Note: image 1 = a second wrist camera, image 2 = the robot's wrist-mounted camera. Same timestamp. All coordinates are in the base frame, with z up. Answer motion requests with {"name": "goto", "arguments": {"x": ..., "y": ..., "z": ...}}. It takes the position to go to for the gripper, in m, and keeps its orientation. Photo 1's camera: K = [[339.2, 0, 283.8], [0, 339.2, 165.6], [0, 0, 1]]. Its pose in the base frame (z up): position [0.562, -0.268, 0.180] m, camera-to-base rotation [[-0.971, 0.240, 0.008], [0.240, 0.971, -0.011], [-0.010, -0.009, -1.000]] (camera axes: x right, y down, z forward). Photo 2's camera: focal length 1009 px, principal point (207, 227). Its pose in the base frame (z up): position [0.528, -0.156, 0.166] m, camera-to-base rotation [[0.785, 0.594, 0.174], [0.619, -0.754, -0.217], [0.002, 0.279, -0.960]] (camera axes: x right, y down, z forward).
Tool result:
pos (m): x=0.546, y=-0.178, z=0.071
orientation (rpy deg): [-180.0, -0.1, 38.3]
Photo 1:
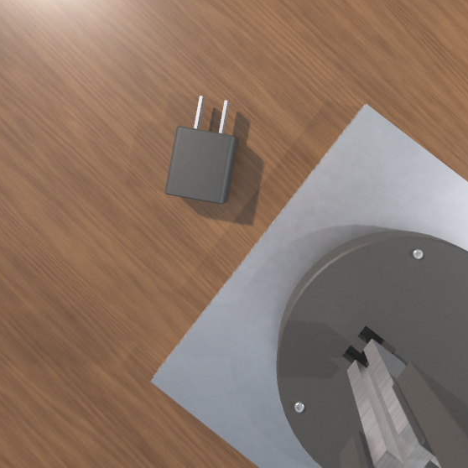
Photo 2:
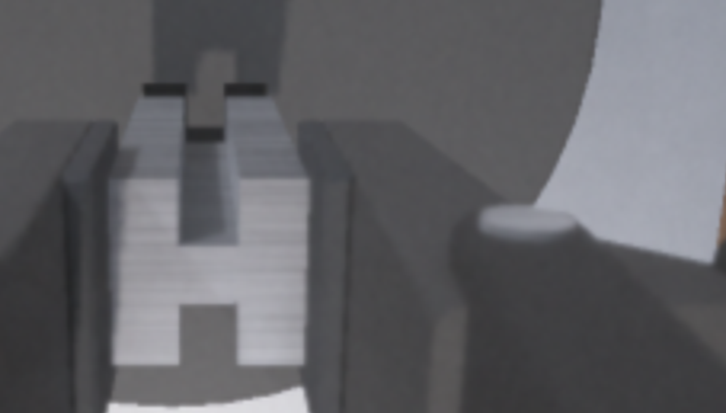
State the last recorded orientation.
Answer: [-180.0, -0.1, 38.3]
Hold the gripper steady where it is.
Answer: {"name": "goto", "arguments": {"x": 0.546, "y": -0.178, "z": 0.071}}
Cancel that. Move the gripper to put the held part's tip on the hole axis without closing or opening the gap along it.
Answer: {"name": "goto", "arguments": {"x": 0.546, "y": -0.178, "z": 0.071}}
